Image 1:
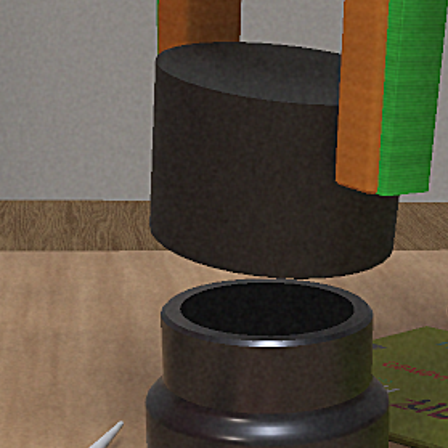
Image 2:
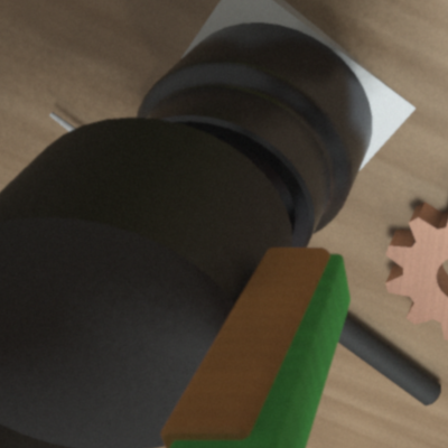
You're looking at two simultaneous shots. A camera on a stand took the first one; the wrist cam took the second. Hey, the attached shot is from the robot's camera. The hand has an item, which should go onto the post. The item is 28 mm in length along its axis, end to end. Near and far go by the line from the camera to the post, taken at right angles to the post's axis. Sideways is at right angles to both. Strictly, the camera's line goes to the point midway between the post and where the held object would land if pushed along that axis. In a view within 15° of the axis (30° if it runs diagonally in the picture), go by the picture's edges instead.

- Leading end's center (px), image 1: (272,235)
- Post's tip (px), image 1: (267,307)
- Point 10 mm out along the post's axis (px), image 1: (267,251)
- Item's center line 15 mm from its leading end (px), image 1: (279,151)
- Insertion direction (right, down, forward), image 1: [-0.04, 0.92, 0.39]
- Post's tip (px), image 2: (212,206)
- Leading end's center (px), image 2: (163,229)
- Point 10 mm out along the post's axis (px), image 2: (190,238)
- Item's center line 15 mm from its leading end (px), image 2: (128,284)
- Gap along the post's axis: 12 mm
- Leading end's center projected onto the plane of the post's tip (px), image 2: (191,191)
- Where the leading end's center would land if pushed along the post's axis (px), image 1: (273,300)
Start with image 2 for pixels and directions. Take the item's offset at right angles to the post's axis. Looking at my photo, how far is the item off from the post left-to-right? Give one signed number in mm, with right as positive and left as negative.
-4 mm
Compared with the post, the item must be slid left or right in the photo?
Right
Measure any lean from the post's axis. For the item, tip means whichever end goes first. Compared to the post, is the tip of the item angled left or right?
Left.
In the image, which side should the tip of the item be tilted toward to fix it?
Right
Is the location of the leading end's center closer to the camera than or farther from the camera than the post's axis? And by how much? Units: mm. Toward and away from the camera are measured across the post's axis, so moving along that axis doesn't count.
0 mm
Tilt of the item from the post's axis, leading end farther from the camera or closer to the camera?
Farther
